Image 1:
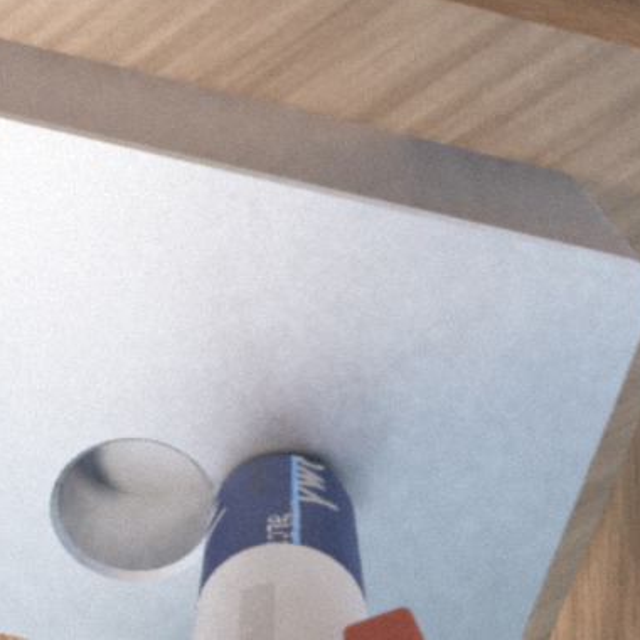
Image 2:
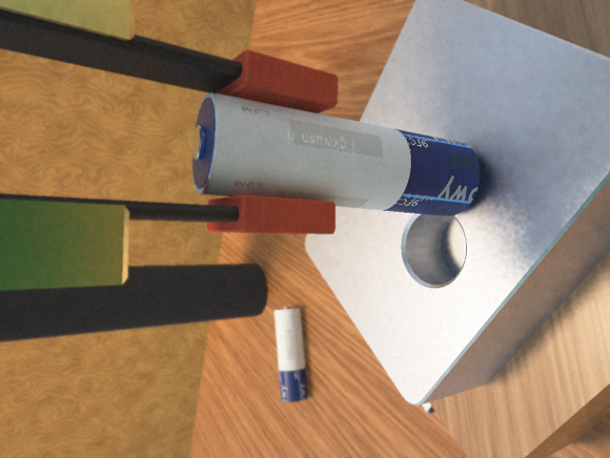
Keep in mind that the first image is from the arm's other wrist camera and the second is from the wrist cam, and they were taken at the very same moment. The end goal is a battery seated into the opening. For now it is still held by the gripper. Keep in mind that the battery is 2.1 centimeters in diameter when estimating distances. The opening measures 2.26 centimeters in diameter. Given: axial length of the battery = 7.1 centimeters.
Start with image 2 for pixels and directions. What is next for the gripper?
Swing the battery's back end 7.8 degrees to the near side, pivoting on its tip. Move the battery 20 mm toward the bottom of the picture and 7 mm to the far side. Then slide it straight in.
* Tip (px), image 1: (281, 522)
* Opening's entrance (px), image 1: (134, 511)
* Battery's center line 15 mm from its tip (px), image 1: (281, 583)
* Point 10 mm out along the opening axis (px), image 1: (126, 558)
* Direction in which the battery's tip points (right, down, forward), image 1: [0.03, -0.17, 0.98]
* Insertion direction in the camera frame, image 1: [0.00, -0.31, 0.95]
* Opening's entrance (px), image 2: (431, 247)
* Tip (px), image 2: (451, 179)
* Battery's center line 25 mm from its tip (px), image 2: (378, 168)
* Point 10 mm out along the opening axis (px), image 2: (408, 247)
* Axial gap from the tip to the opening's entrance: 2 mm
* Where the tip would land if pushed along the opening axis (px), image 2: (456, 180)
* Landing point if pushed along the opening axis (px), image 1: (281, 511)
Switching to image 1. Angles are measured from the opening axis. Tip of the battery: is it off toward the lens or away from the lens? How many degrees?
Away from the lens, 7.7°
